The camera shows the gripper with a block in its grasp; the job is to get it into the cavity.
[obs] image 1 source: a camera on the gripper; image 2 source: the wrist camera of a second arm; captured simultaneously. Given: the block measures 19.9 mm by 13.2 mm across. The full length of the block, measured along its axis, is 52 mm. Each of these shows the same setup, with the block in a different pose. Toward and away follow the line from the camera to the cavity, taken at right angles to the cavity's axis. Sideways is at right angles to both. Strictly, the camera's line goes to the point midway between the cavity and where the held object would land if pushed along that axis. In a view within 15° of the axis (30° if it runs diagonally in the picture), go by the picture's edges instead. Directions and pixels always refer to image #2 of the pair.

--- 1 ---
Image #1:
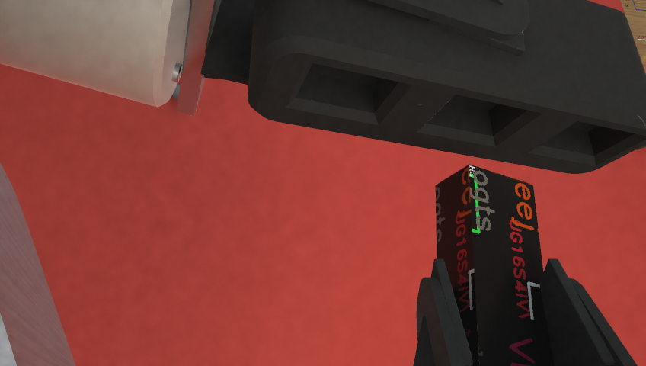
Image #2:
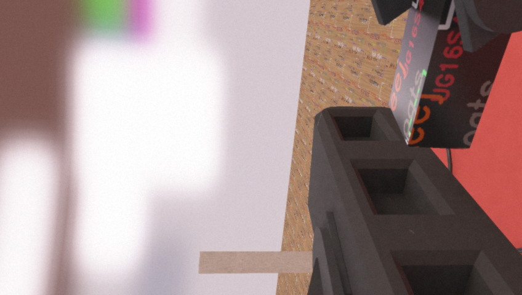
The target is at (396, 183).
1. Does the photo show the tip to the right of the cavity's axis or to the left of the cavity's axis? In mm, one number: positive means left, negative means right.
-4

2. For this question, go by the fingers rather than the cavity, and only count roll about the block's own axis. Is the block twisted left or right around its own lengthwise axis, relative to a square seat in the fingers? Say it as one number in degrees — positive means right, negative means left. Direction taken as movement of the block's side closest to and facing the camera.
-24

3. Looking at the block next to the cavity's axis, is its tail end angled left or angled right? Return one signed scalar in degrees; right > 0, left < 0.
2

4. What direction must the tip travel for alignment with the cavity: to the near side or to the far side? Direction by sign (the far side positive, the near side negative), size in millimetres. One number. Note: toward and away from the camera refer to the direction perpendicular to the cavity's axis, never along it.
-6

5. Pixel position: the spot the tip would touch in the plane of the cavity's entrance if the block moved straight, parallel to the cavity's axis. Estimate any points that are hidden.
(413, 175)

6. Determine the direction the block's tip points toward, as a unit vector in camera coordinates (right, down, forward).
[-0.01, 0.84, 0.55]

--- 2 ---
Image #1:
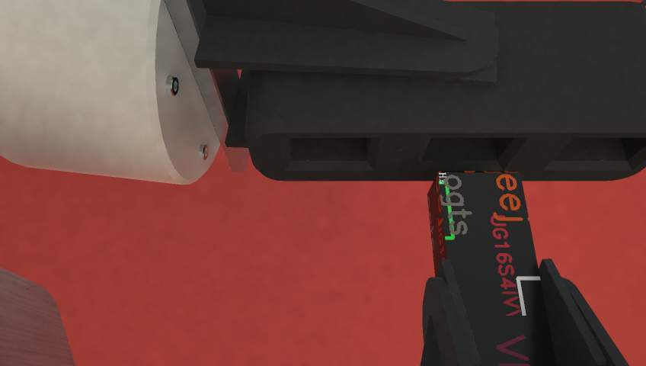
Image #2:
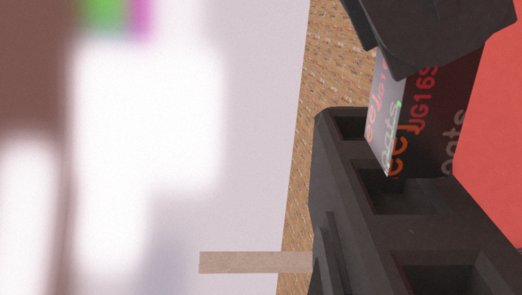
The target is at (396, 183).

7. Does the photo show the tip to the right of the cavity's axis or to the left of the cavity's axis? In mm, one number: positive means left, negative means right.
0

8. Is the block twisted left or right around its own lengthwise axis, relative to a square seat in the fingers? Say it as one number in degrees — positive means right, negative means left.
0

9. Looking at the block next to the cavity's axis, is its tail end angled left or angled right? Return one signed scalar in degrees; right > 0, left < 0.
0

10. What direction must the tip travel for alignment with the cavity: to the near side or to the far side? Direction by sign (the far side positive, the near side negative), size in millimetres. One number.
0

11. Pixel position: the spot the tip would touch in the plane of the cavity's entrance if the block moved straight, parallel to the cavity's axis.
(396, 183)

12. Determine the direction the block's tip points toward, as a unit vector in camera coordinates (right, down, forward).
[-0.01, 0.88, 0.47]

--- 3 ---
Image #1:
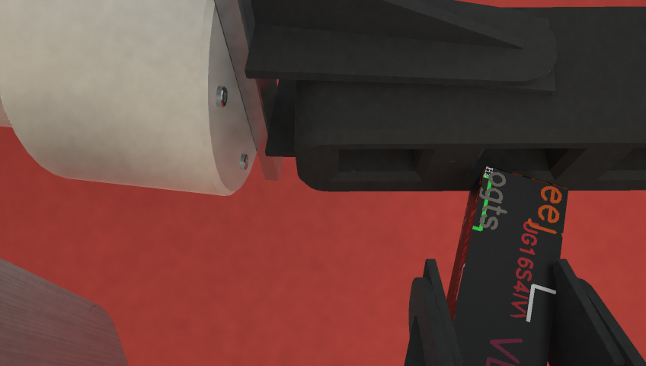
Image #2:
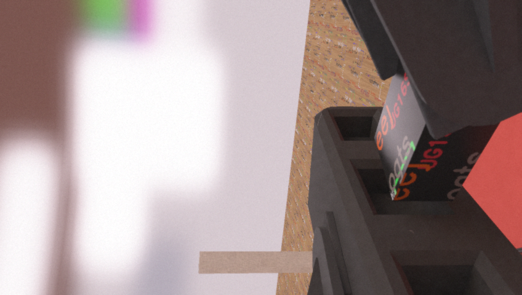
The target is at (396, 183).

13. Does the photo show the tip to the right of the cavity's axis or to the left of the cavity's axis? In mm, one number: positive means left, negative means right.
-2

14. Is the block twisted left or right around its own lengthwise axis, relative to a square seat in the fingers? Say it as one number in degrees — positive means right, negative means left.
0

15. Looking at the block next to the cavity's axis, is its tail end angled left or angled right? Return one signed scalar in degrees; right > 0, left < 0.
7

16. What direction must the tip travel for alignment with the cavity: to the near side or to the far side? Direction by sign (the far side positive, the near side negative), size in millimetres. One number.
0

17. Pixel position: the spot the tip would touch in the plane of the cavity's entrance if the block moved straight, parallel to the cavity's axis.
(405, 186)

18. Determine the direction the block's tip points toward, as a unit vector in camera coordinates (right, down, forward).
[0.00, 0.69, 0.72]

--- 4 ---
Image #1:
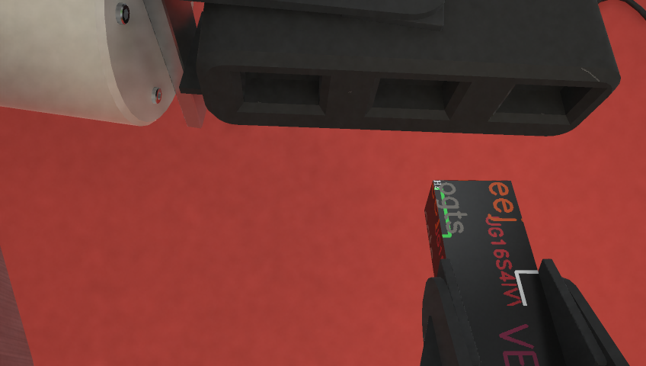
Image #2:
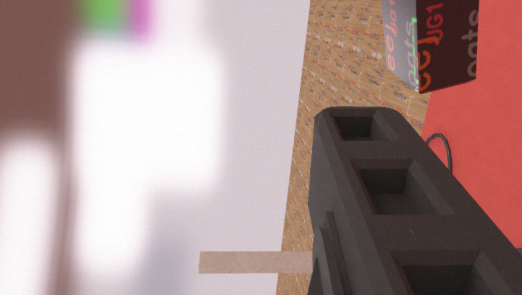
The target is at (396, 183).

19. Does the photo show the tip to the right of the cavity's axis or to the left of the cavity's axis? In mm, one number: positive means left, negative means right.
-2

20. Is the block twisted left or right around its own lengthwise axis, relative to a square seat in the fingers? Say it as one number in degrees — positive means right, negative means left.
0

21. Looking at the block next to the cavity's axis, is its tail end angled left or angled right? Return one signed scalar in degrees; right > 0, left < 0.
-12

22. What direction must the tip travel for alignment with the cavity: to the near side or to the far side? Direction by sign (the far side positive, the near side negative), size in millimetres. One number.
-16

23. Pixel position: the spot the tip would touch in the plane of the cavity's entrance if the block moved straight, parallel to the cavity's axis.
(409, 156)

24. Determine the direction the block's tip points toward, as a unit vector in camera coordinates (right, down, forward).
[0.23, 0.85, 0.48]
